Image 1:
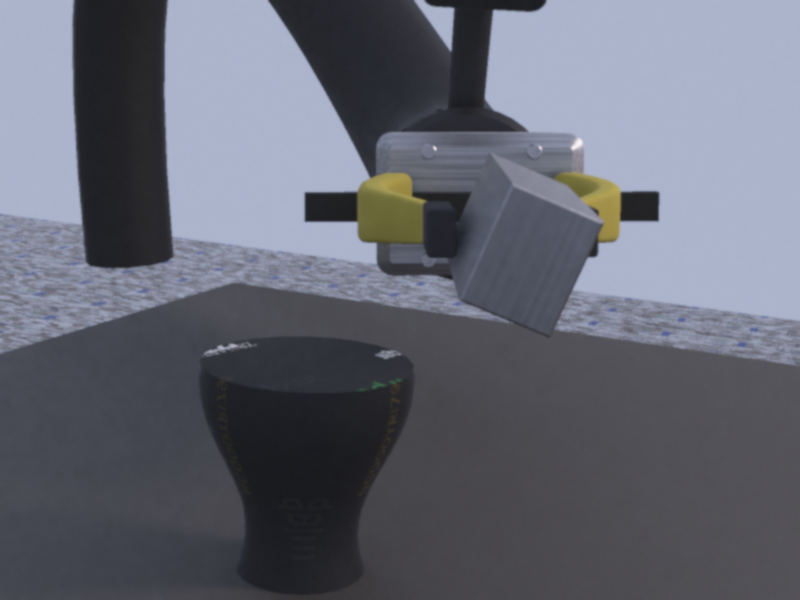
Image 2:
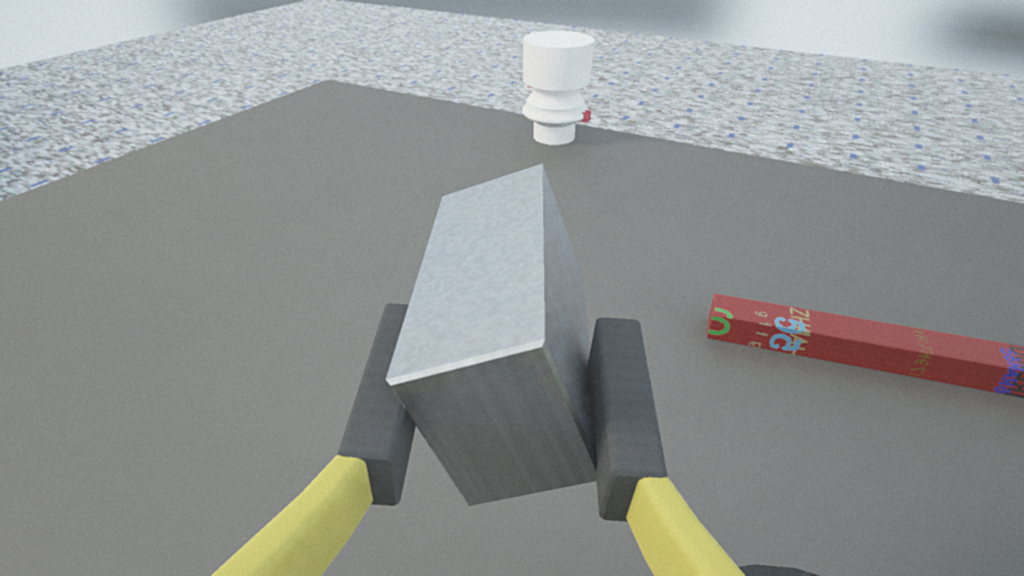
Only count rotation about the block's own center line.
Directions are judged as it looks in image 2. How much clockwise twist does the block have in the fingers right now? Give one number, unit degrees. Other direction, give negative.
-23
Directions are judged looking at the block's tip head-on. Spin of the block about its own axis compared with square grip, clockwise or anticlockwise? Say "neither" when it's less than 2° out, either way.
clockwise
